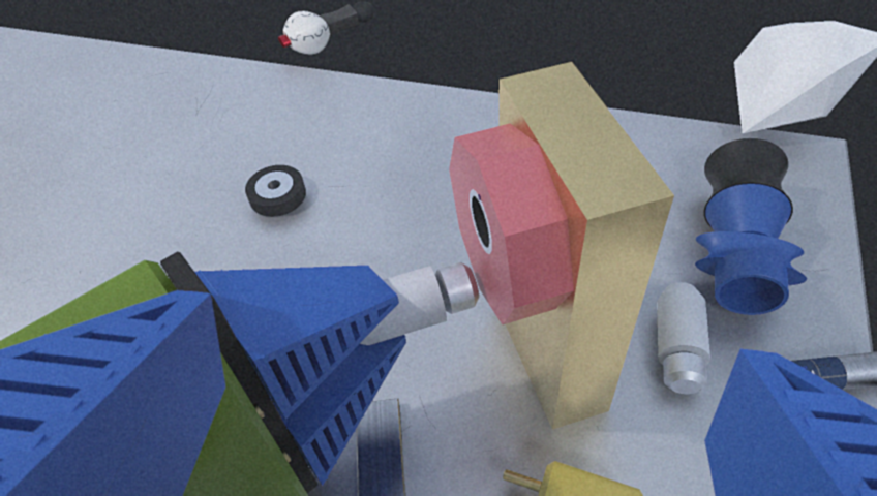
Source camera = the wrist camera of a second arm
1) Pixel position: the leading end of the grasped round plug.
(473, 282)
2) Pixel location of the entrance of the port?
(480, 221)
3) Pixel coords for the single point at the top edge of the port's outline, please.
(473, 196)
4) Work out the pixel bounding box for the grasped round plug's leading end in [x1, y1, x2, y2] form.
[468, 266, 479, 298]
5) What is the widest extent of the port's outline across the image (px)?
54 px
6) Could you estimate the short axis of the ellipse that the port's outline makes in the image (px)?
12 px
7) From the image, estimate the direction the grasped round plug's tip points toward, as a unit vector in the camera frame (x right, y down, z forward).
[0.95, -0.28, 0.13]
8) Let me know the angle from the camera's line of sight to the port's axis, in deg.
78 deg
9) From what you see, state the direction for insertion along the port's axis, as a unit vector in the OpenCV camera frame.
[0.95, -0.26, 0.15]
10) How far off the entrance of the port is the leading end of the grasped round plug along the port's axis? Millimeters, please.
2.4 mm
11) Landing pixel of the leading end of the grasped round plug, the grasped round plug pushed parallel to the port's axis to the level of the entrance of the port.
(479, 280)
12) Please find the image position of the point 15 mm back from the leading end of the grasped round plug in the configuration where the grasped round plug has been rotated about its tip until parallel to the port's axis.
(435, 293)
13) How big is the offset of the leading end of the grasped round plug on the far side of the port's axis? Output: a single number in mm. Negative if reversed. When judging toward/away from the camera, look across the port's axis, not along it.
28.5
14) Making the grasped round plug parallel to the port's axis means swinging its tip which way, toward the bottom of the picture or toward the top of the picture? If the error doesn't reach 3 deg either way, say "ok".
ok
